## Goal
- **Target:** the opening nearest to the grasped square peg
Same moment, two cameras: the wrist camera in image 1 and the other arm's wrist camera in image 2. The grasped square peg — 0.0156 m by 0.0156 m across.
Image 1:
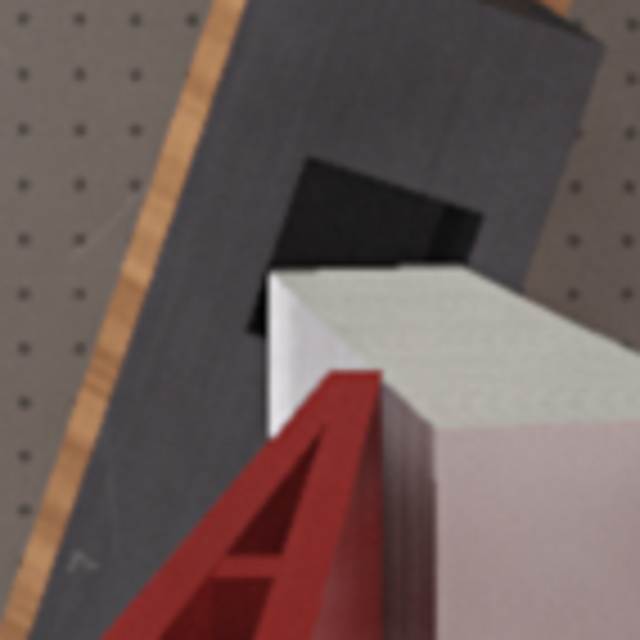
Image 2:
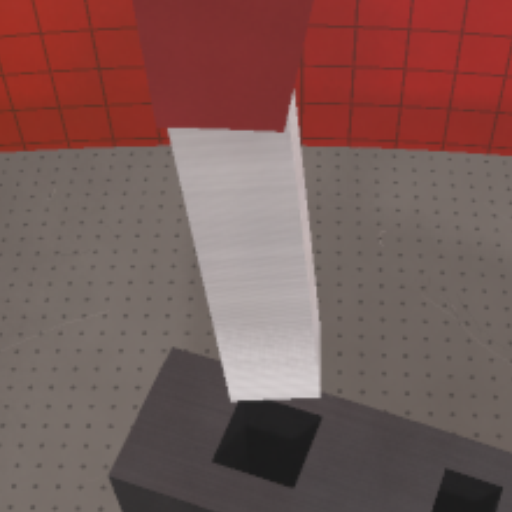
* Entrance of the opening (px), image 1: (365, 273)
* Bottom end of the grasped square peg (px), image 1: (366, 366)
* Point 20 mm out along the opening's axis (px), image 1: (370, 318)
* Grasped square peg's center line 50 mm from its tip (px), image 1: (489, 483)
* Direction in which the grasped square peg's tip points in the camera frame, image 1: [-0.20, 0.01, 0.98]
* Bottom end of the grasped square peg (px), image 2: (276, 364)
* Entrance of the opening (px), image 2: (267, 438)
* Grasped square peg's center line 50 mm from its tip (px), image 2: (238, 136)
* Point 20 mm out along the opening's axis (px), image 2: (265, 387)
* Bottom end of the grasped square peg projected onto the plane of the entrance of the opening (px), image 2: (278, 441)
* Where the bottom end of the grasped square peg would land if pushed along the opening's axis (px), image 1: (359, 295)
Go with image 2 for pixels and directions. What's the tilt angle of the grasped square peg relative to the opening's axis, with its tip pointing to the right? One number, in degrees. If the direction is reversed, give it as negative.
5
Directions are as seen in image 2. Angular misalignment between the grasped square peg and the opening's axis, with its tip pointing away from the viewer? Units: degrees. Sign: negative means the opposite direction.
-7
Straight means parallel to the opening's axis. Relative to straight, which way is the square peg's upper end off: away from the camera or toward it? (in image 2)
Its upper end is off away from the camera.
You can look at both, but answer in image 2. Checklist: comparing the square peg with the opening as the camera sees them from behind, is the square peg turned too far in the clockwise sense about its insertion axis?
No
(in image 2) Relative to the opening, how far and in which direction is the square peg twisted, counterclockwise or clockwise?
It's twisted 19° counterclockwise.
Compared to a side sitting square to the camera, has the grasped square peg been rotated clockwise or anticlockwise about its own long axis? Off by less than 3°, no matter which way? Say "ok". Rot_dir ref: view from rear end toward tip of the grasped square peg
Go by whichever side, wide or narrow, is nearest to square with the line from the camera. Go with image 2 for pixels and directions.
Clockwise
